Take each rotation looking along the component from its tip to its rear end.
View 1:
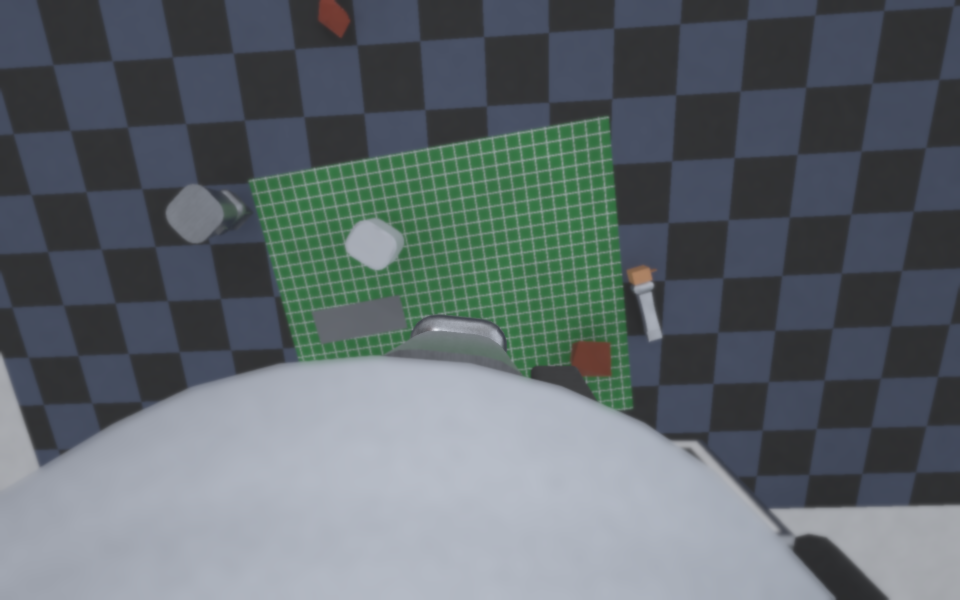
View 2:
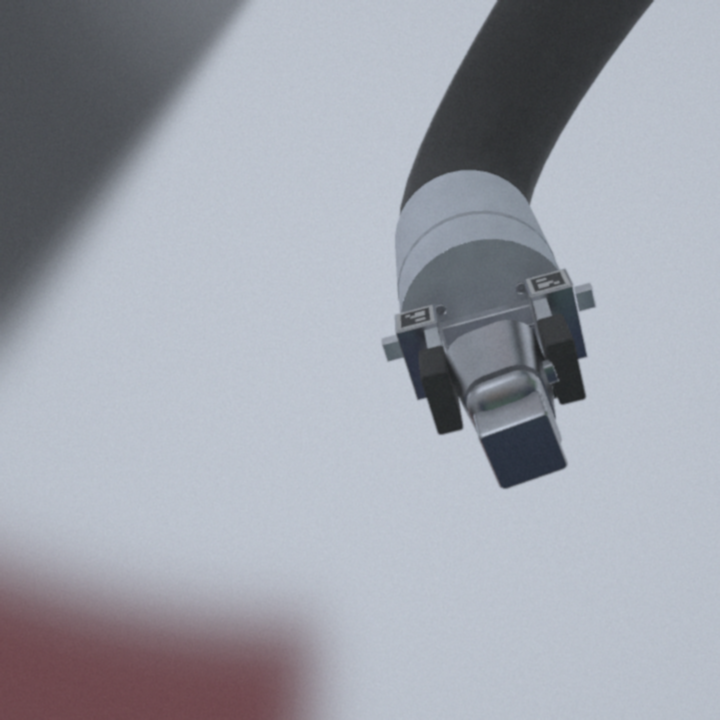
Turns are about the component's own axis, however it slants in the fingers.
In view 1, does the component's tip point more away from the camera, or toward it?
away
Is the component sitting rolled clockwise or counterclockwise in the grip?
counterclockwise
